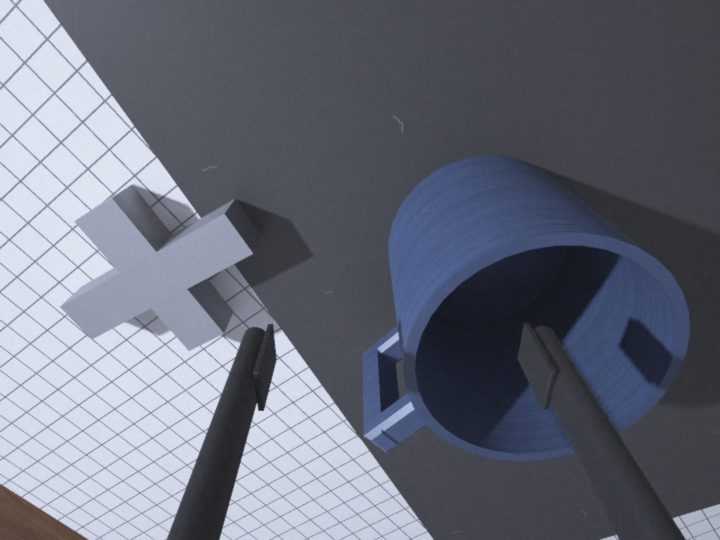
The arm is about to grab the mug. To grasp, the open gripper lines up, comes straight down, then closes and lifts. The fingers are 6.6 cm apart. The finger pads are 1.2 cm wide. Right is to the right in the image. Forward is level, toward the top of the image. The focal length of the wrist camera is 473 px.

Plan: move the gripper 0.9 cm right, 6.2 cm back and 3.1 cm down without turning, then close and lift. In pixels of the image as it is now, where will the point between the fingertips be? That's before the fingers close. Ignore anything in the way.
(408, 425)

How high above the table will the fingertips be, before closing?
6.0 cm

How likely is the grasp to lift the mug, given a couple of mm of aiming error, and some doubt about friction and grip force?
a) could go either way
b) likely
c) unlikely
a

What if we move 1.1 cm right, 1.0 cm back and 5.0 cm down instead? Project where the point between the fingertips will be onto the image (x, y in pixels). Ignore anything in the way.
(417, 283)

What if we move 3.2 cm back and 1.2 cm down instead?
(391, 400)

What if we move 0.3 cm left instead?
(386, 341)

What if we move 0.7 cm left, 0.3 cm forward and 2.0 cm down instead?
(369, 294)

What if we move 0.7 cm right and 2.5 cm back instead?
(419, 412)

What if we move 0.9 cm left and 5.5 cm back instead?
(363, 481)

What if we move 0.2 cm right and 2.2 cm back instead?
(402, 402)

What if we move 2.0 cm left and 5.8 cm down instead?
(334, 251)
